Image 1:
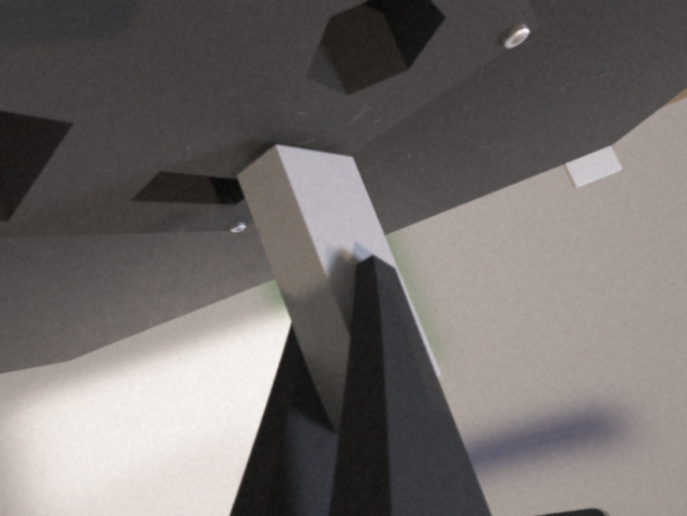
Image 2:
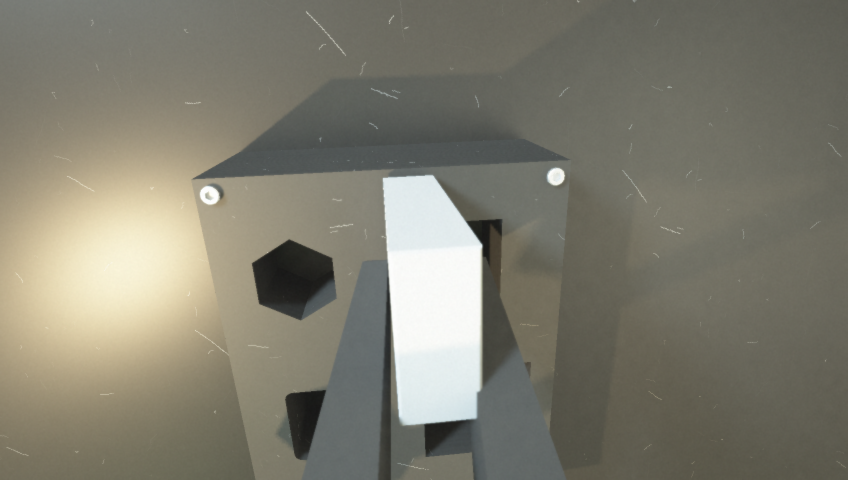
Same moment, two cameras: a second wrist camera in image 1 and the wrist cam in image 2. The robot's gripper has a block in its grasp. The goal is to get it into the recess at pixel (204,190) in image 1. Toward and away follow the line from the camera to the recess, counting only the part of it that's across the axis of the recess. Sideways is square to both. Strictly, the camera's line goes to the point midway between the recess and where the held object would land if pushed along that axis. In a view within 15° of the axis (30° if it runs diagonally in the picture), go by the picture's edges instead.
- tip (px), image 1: [299, 163]
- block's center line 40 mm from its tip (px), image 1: [345, 282]
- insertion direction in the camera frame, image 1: [-0.34, -0.93, 0.15]
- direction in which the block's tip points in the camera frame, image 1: [-0.36, -0.92, 0.11]
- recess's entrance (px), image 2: [477, 268]
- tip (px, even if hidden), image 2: [410, 229]
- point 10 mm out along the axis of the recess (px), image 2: [483, 280]
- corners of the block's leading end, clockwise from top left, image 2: [384, 179], [431, 176], [434, 275], [391, 278]
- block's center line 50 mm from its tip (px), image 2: [424, 285]
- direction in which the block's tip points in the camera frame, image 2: [-0.10, -0.30, 0.95]
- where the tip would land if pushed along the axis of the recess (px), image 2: [410, 227]
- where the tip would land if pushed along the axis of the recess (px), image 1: [296, 157]

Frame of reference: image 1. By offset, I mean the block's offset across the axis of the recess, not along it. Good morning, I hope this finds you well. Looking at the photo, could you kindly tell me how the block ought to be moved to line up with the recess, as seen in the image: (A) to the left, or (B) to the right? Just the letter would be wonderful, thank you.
A

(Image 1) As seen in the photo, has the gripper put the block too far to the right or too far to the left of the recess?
It has put it too far to the right.

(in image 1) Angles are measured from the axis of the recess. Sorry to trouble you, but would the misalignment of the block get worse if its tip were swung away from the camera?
No

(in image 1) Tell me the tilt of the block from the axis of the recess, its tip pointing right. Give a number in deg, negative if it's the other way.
-1.4

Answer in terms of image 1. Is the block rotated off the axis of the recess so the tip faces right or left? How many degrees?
left, 1.4°

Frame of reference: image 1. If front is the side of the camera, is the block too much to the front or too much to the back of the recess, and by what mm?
Too much to the front, 3.7 mm.

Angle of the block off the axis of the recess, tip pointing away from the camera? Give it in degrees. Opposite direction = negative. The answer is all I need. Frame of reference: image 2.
2.2

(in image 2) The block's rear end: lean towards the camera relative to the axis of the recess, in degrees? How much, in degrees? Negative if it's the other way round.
2.2
